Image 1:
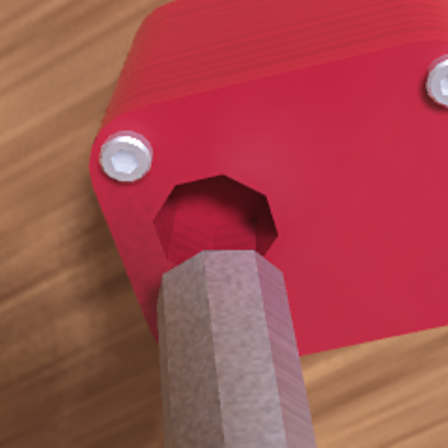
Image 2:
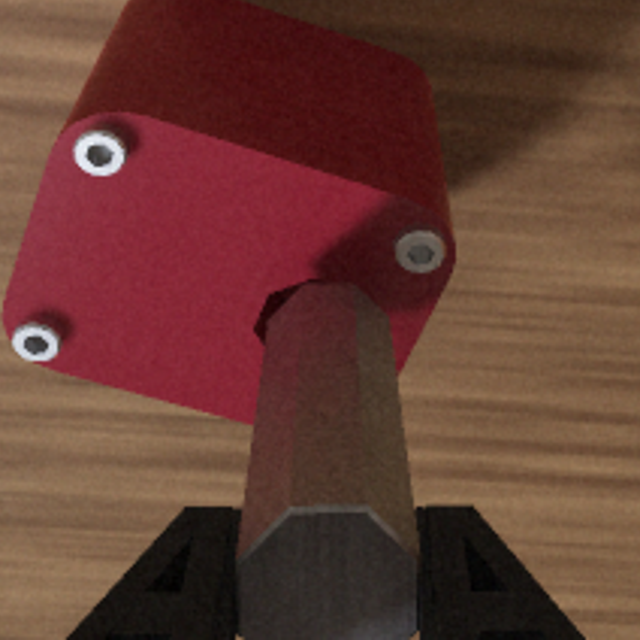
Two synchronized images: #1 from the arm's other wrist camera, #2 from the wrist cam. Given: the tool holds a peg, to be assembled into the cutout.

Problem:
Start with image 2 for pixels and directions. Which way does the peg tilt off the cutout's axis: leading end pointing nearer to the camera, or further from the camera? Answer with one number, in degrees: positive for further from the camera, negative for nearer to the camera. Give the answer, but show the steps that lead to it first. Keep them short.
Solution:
Leading end at (328, 341)
30 mm back along its center line: (328, 526)
If it were straight, that would be at (321, 616)
The difference has a component of 72.5 px nearer to the camera
At about 7.94 px/mm, that's 72.5 / 7.94 = 9.1 mm
Its back end leans asin(9.1 / 30) = 18° that way, so its leading end points further from the camera
Answer: 18
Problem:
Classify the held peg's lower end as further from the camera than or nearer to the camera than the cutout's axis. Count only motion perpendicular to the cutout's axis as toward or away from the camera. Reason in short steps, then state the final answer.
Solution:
Image 2: leading end at (328, 341), cutout at (315, 328)
Image 1: leading end at (219, 286), cutout at (215, 228)
Let g be the gap along the axis, d the offset away from image 2's camera, and s the offset to the right in image 2
s ≈ 1.7 mm
In image 2 it looks 1.4 mm out along the axis: 0.71 g + 0.7 d - 0.01 s = 1.4
In image 1 it looks 6.6 mm out along the axis: 0.59 g - 0.62 d + 0.52 s = 6.6
Solving: g = 5.7 mm, d = -3.8 mm
Answer: nearer
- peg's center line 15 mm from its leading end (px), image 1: (234, 408)
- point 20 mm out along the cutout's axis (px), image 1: (202, 347)
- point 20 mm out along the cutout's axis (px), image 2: (308, 477)
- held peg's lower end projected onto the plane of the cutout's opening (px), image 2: (329, 304)
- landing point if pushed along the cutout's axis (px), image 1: (222, 255)
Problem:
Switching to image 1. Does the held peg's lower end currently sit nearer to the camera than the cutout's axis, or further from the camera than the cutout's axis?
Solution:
further
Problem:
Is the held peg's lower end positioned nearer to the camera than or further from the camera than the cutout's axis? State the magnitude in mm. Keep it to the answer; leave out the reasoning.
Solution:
further, 4.0 mm
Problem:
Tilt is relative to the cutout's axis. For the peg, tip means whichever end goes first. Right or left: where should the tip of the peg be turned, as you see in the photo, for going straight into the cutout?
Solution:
right
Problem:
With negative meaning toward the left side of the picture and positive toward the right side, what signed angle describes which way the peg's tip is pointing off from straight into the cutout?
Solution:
-11°
